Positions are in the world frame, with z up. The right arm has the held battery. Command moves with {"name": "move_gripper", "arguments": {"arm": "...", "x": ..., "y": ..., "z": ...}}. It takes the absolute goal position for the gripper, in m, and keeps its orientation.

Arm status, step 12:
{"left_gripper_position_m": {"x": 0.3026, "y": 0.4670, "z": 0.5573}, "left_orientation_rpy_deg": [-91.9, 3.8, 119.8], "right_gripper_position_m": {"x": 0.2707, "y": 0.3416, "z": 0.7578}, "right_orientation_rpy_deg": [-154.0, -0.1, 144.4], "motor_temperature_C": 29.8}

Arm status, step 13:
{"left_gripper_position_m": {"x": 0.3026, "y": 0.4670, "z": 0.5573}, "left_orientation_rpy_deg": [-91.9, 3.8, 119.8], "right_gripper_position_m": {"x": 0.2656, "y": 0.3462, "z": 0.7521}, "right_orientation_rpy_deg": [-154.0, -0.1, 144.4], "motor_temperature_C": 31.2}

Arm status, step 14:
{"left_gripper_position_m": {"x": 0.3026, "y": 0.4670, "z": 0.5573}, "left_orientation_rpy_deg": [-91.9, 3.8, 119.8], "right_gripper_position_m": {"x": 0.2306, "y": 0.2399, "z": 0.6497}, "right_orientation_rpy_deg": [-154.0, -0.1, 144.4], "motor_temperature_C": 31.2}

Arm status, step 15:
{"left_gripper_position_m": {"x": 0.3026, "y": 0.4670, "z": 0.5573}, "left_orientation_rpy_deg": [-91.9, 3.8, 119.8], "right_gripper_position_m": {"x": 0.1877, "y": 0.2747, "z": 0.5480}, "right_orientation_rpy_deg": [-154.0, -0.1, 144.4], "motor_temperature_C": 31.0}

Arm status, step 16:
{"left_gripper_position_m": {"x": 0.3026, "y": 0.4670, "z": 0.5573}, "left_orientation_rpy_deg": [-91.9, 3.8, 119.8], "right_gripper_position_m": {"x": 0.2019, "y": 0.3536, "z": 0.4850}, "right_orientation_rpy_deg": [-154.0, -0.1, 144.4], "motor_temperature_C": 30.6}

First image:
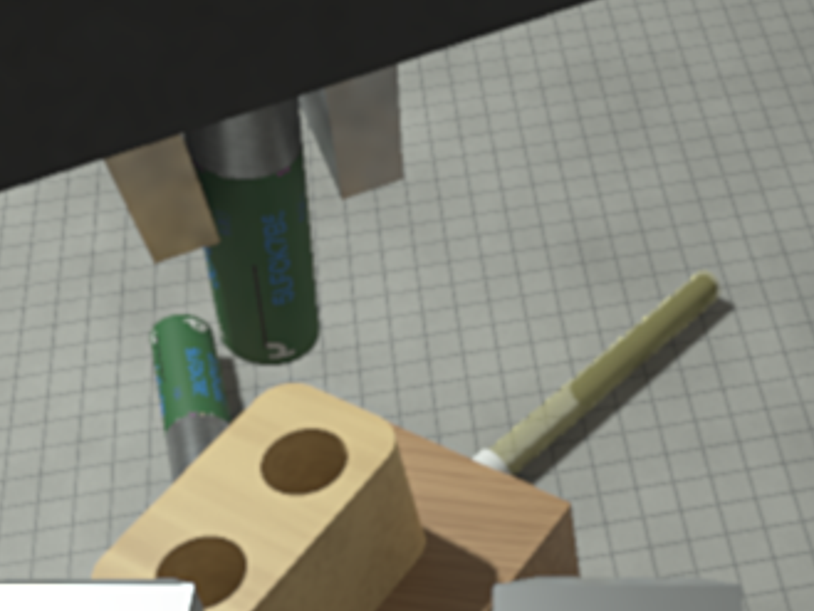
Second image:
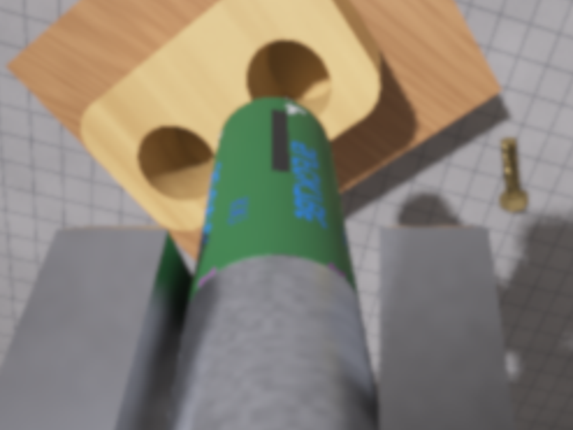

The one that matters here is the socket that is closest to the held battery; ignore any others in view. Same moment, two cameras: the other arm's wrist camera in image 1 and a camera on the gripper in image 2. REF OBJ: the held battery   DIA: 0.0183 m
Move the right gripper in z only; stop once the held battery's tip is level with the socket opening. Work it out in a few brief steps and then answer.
Now at {"x": 0.2019, "y": 0.3536, "z": 0.4850}
Move by {"x": 0.0000, "y": 0.0000, "z": -0.0373}
x: 0.2019 + 0.0000 = 0.2019
y: 0.3536 + 0.0000 = 0.3536
z: 0.4850 - 0.0373 = 0.4477
So: {"name": "move_gripper", "arguments": {"arm": "right", "x": 0.2019, "y": 0.3536, "z": 0.4477}}
